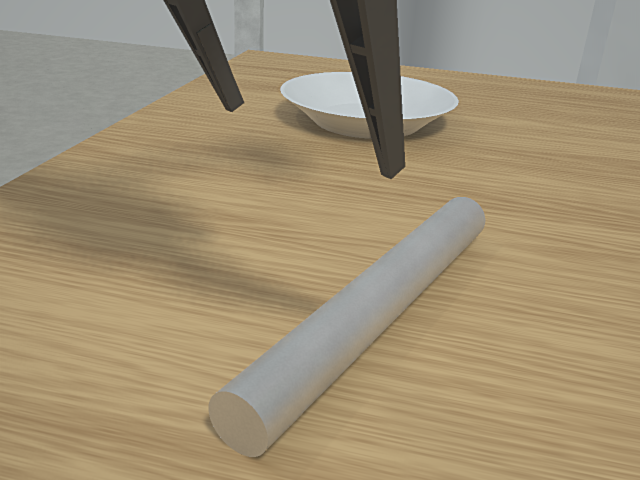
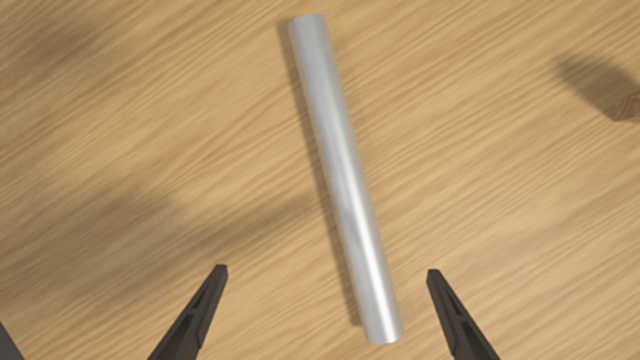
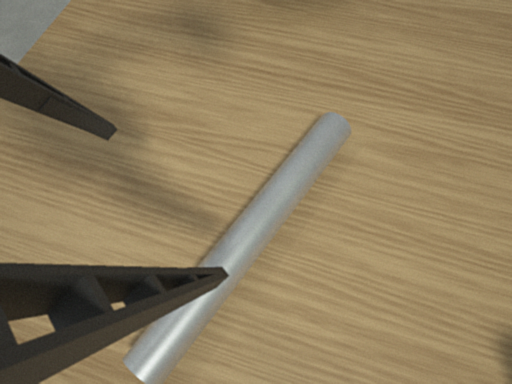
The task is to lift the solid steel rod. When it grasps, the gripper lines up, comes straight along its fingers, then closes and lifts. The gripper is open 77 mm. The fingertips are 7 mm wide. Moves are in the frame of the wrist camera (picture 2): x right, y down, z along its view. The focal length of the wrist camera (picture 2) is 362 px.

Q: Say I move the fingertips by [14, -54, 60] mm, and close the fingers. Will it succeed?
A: No.

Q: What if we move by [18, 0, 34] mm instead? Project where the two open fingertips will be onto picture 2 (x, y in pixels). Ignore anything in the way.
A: [282, 253] and [443, 256]

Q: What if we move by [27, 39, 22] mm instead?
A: [300, 345] and [473, 350]

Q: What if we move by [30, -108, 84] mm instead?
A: [310, 63] and [435, 64]

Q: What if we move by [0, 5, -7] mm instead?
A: [223, 288] and [432, 293]

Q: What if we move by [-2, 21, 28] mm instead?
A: [238, 301] and [404, 305]

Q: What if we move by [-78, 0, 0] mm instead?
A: [27, 270] and [223, 275]

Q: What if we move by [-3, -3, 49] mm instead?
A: [245, 240] and [392, 243]

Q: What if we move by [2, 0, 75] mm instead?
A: [263, 239] and [392, 241]
